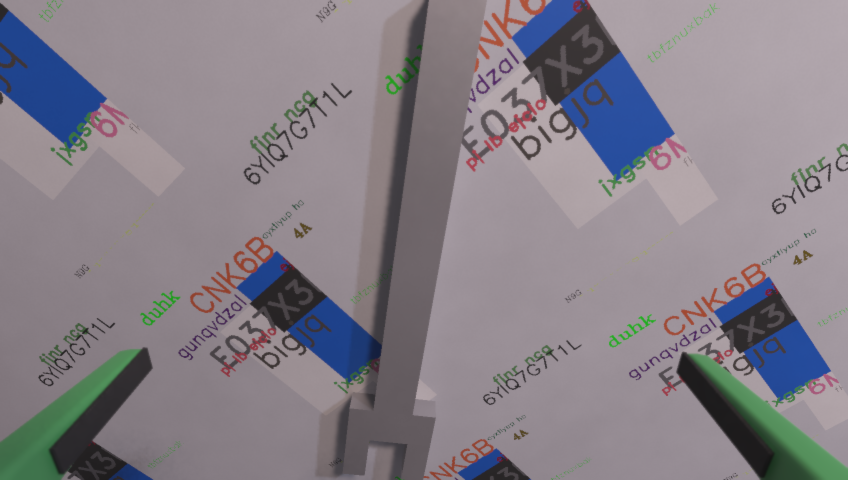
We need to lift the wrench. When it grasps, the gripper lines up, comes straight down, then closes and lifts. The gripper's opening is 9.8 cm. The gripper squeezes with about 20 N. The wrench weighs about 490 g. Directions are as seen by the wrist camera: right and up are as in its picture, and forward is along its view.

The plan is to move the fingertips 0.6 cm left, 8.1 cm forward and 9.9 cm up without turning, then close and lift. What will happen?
It swings in the fingers, since they grip too far from its center of mass.
